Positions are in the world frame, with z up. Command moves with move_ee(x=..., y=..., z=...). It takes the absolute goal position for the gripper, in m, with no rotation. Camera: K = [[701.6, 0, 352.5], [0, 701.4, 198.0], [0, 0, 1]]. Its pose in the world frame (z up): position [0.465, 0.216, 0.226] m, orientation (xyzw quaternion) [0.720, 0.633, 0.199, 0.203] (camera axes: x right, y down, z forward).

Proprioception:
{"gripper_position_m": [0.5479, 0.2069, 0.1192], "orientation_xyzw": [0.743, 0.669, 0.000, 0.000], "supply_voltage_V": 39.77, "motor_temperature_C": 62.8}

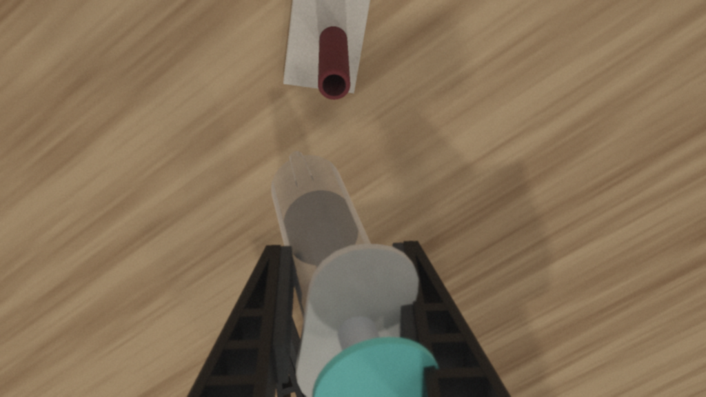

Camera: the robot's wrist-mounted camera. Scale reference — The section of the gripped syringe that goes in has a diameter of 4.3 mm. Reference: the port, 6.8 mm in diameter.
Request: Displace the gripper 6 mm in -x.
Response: move_ee(x=0.5419, y=0.2069, z=0.1192)
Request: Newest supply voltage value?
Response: 39.77 V
